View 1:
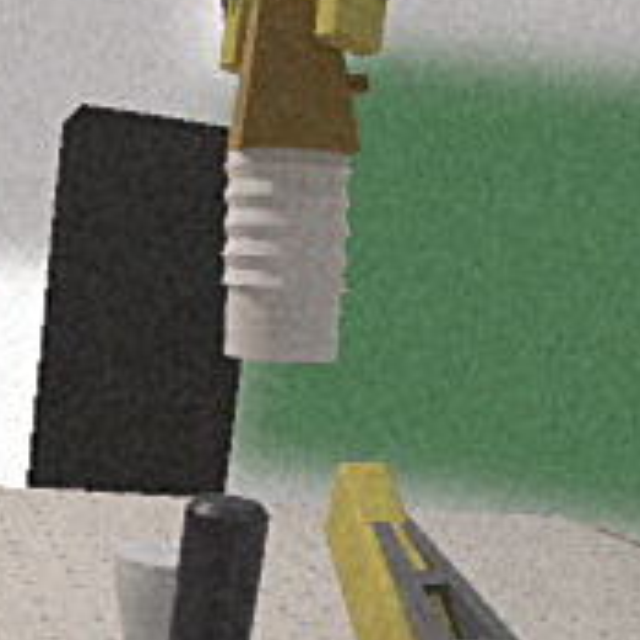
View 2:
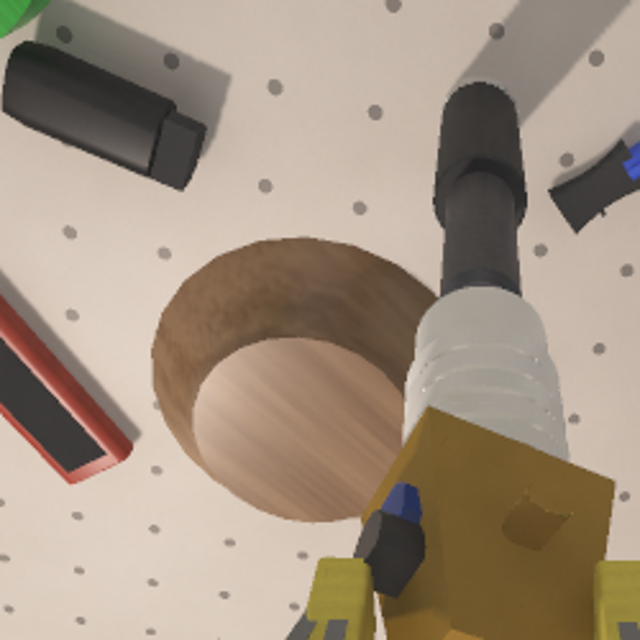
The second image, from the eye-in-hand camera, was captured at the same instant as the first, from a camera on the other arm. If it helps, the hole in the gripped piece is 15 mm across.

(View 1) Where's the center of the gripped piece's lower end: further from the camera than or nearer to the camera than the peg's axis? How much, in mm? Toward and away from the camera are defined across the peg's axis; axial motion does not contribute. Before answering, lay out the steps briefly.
View 1: leading end at x=280, y=357, peg at x=229, y=500
View 2: leading end at x=481, y=343, peg at x=481, y=311
Let g be the gap along the axis, d the offset away from view 1's camera, and s the offset to the right in view 1
s ≈ 5.7 mm
In view 1 it looks 25.3 mm out along the axis: 0.98 g + 0.19 d = 25.3
In view 2 it looks 0.0 mm across the axis (right is positive): -0.81 d + 0.59 s = 0.0
Solving: g = 25.0 mm, d = 4.2 mm
So: further, 4.2 mm
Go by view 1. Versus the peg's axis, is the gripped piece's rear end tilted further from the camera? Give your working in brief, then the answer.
If it were straight, the gripped piece would be seen about 88° from end-on
It's seen about 84° from end-on
Its rear end leans 88 - 84 = 4° nearer to the camera, so its leading end points further from the camera
So: no
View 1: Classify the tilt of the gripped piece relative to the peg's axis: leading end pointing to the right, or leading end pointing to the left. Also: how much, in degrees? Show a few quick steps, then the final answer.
Leading end at x=280, y=357
50 mm back along its center line: x=289, y=65
If it were straight, that would be at x=308, y=71
The difference has a component of 18.9 px to the left
At about 5.78 px/mm, that's 18.9 / 5.78 = 3.3 mm
Its rear end leans asin(3.3 / 50) = 4° that way, so its leading end points to the right
So: right, 4 deg
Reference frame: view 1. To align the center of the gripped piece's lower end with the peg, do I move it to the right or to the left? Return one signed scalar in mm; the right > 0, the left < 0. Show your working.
Leading end at x=280, y=357, peg at x=229, y=500
Gap along the axis ≈ 25.0 mm
Pushed straight on, it lands at x=262, y=500
Its miss has a component of 32.7 px to the right
Scale that way ≈ 5.76 px/mm
Offset = 32.7 / 5.76 = 5.7 mm
So: -5.7
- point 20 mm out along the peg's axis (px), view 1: x=244, y=383
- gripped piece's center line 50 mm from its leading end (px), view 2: x=489, y=595
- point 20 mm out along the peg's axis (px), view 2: x=481, y=368
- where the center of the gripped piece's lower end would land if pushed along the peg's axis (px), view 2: x=480, y=273
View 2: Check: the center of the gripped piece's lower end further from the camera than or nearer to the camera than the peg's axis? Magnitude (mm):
nearer, 7.0 mm
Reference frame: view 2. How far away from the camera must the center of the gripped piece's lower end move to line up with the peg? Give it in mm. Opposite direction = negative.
7.0
